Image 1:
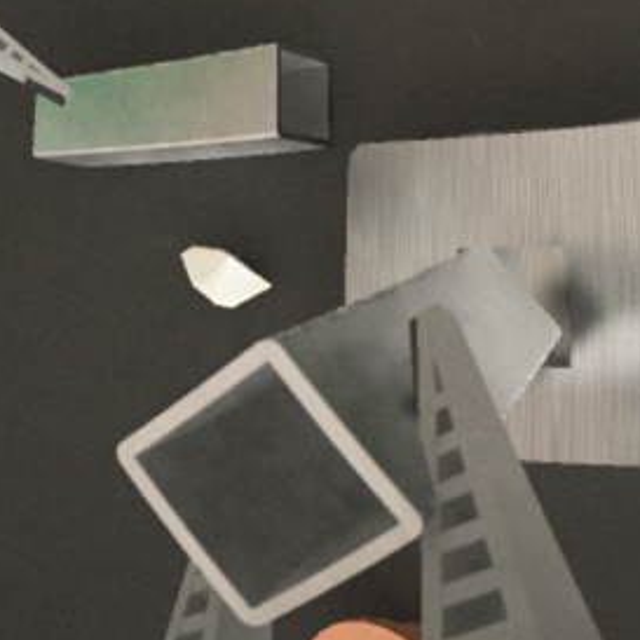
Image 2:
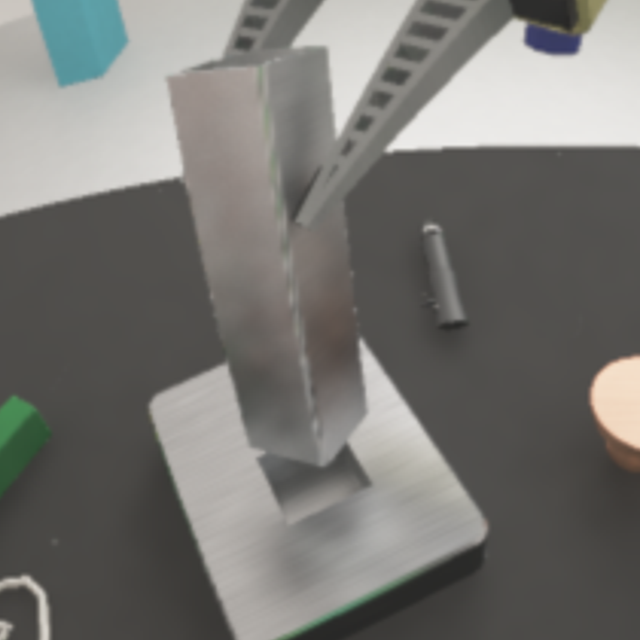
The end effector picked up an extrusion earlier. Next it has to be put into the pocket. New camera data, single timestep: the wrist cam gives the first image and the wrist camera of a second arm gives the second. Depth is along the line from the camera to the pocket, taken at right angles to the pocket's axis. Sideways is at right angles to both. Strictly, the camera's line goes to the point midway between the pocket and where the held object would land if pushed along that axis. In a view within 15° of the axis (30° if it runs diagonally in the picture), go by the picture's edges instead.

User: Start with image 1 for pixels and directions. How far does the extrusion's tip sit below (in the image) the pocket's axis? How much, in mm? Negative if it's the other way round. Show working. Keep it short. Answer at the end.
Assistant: Tip at (475, 325), pocket at (512, 307)
Gap along the axis ≈ 22.4 mm
Pushed straight in, it lands at (513, 317)
Its miss has a component of 10.3 px down in the image
Scale that way ≈ 3.73 px/mm
Offset = 10.3 / 3.73 = 2.8 mm
Answer: +2.8
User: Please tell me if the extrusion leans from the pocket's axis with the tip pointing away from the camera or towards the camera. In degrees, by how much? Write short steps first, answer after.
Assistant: Tip at (475, 325)
50 mm back along its center line: (415, 374)
If it were straight, that would be at (360, 345)
The difference has a component of 45.1 px towards the camera
At about 4.59 px/mm, that's 45.1 / 4.59 = 9.8 mm
Its rear end leans asin(9.8 / 50) = 11° that way, so its tip points away from the camera
Answer: Away, 11 deg
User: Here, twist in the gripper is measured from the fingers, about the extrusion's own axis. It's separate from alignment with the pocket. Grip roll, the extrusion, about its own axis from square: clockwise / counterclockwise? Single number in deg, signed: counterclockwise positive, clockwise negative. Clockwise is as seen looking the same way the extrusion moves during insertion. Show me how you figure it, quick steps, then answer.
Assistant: Across its tip, its midline runs from (435, 278) to (516, 371)
Square in the fingers, that would run from (441, 274) to (509, 375)
So it's rolled about 7° counterclockwise
Answer: +7
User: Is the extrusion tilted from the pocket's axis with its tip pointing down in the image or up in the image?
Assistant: Up
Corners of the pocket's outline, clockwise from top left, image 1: (457, 248), (570, 245), (571, 367), (456, 363)
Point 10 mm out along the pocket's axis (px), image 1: (496, 310)
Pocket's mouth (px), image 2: (312, 471)
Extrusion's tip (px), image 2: (308, 428)
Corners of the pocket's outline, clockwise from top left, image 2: (255, 457), (335, 421), (373, 485), (288, 525)
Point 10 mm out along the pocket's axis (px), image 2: (307, 454)
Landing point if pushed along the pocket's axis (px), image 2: (319, 467)
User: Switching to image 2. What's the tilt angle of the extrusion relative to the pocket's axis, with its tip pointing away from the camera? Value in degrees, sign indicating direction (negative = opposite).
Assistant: -14
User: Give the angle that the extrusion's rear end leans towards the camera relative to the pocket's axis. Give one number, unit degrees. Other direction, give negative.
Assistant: -14
